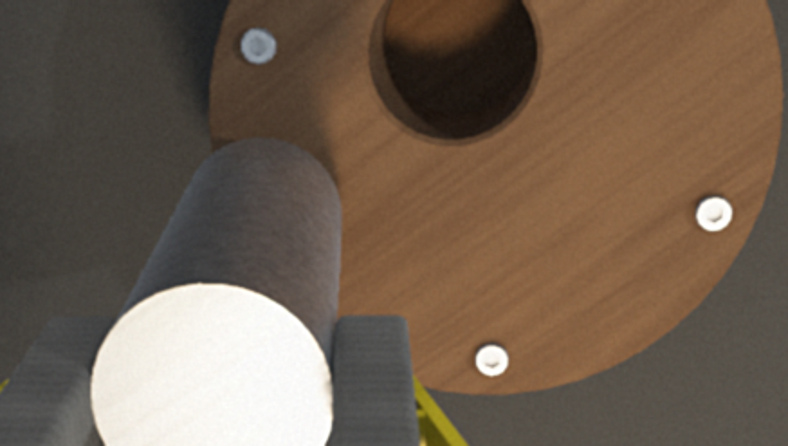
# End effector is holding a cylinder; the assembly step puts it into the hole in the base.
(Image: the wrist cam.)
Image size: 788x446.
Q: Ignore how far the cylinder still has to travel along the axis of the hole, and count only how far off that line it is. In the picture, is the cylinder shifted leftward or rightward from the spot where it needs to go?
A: It's shifted leftward.
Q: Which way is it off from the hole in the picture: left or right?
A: Left
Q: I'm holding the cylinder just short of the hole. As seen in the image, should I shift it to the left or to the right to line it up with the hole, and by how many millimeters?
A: To the right, 32.3 mm
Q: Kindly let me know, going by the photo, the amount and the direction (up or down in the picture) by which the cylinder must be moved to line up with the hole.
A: Up, 27.5 mm
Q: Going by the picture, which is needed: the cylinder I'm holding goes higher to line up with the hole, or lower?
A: higher
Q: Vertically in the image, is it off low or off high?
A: Low
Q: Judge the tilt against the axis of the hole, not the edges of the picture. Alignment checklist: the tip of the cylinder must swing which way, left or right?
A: right
